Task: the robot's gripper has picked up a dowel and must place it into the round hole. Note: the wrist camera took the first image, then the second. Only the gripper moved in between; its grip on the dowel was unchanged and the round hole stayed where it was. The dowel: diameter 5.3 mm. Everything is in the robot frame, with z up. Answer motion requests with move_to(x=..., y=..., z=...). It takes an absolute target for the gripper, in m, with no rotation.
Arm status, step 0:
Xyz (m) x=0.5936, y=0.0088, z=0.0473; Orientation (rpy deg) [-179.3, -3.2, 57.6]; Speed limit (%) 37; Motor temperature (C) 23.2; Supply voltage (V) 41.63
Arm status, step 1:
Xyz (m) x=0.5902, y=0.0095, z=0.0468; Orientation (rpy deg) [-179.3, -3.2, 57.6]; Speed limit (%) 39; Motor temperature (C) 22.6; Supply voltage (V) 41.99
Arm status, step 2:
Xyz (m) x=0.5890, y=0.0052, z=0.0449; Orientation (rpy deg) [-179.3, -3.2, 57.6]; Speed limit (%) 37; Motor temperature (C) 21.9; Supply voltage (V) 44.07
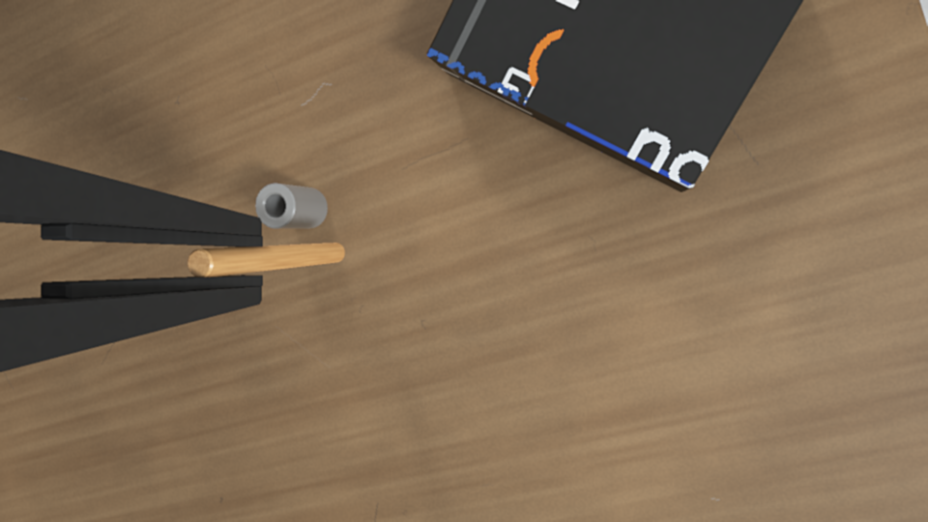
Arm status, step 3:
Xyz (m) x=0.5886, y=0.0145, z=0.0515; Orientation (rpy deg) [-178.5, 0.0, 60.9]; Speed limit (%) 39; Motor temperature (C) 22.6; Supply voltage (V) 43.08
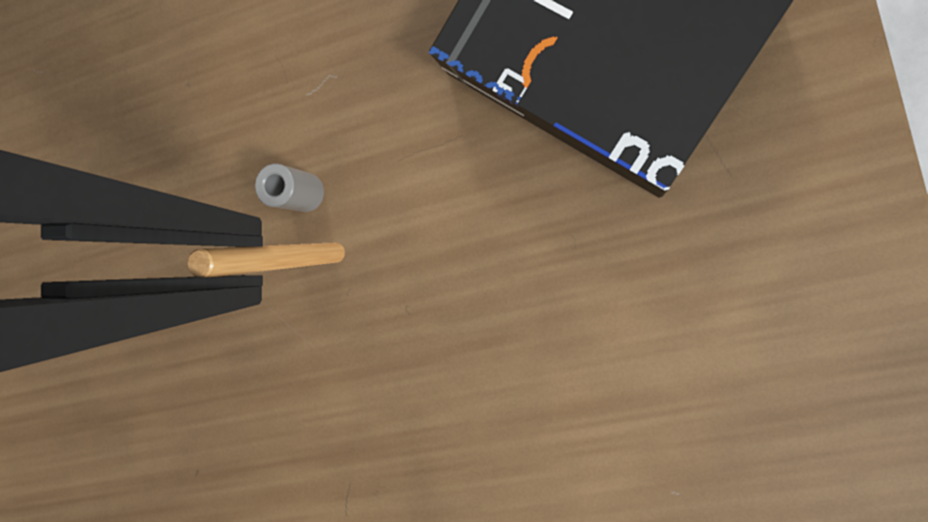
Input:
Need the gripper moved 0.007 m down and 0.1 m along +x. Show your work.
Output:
Now at x=0.5886, y=0.0145, z=0.0515
Move by x=0.1000, y=0.0000, z=-0.0070
x: 0.5886 + 0.1000 = 0.6886
y: 0.0145 + 0.0000 = 0.0145
z: 0.0515 - 0.0070 = 0.0445
Answer: move_to(x=0.6886, y=0.0145, z=0.0445)

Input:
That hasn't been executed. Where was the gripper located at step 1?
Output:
x=0.5902, y=0.0095, z=0.0468

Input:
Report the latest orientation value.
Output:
[-178.5, 0.0, 60.9]
